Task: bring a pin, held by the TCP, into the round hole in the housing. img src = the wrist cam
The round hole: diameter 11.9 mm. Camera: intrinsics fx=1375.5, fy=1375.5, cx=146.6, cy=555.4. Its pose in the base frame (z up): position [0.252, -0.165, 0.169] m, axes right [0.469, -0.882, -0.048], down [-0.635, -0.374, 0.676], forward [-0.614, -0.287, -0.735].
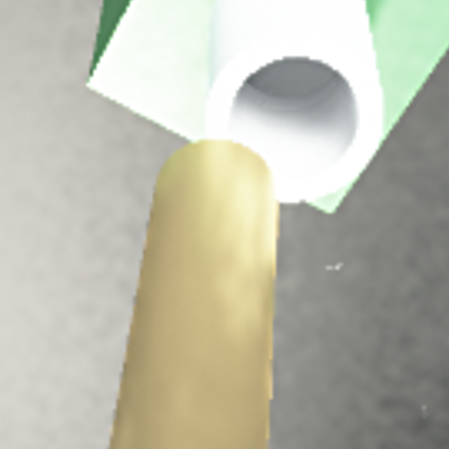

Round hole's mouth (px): [293, 120]
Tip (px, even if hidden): [217, 189]
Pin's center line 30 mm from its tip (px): [196, 382]
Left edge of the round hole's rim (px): [227, 123]
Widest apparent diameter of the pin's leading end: 95 px
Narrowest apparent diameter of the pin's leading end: 86 px
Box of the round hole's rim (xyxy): [228, 56, 360, 180]
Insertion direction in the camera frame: [0.05, -0.68, 0.74]
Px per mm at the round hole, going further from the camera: 10.6
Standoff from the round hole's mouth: 2.0 mm
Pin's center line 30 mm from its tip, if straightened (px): [212, 379]
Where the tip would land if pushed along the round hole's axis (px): [217, 178]

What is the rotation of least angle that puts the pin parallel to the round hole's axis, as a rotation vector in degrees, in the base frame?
[2, 2, 0]

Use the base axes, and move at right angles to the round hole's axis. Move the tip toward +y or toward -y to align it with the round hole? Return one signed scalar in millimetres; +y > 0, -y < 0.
-3.1

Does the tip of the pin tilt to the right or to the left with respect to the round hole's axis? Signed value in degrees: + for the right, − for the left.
2

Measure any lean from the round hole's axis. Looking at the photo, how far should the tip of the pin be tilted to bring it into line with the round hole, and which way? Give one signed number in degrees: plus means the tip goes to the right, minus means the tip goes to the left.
-2°

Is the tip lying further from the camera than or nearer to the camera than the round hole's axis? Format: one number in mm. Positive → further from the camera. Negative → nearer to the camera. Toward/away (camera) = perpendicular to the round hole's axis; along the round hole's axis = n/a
5.3

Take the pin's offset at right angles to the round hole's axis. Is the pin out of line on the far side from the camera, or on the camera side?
On the far side from the camera, 5.3 mm.

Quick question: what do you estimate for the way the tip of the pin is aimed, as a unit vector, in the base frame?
[0.03, -0.03, -1.00]

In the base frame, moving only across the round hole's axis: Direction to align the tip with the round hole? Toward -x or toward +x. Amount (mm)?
+x, 8.3 mm
